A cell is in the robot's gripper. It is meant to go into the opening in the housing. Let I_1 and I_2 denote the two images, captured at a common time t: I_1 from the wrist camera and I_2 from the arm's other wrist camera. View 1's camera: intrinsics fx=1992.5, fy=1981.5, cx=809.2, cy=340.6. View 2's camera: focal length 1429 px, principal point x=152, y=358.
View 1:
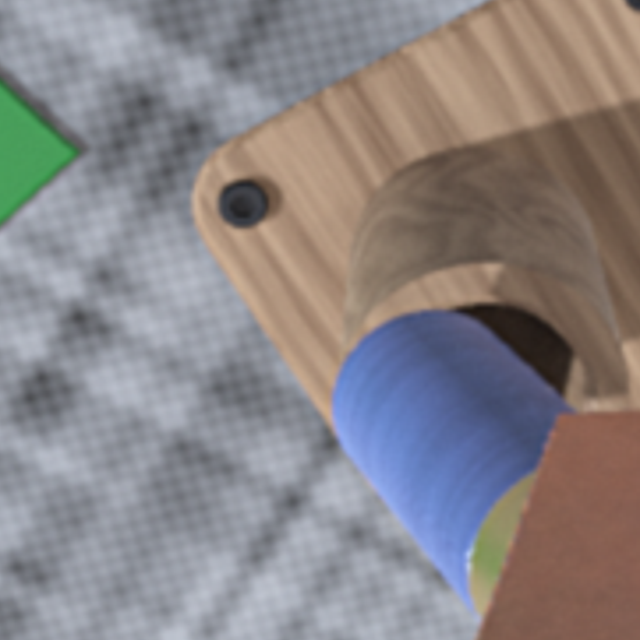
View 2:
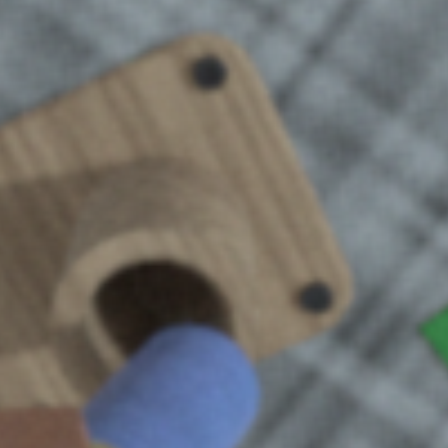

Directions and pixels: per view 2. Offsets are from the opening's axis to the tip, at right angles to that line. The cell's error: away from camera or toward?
Away from the camera.
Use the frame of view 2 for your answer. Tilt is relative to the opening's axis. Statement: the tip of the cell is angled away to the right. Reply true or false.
true
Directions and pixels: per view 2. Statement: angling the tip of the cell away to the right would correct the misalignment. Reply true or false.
false
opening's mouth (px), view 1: x=485, y=399
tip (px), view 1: x=421, y=395
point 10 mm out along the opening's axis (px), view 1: x=489, y=450
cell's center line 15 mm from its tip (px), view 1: x=489, y=467
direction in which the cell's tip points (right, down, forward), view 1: [-0.48, -0.32, 0.82]
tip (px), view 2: x=197, y=386
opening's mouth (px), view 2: x=154, y=330
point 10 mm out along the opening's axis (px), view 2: x=151, y=364
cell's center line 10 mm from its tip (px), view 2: x=166, y=421
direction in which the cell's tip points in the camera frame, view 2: [0.35, -0.35, 0.87]
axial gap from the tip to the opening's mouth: 0.70 cm
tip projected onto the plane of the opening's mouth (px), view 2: x=197, y=362
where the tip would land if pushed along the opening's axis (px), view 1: x=421, y=361
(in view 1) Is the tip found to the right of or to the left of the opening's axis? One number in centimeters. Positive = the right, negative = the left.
-0.50
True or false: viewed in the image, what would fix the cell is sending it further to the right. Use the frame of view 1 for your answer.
True
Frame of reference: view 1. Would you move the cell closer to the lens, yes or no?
No
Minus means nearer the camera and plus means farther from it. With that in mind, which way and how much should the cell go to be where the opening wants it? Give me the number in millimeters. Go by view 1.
+3.7 mm
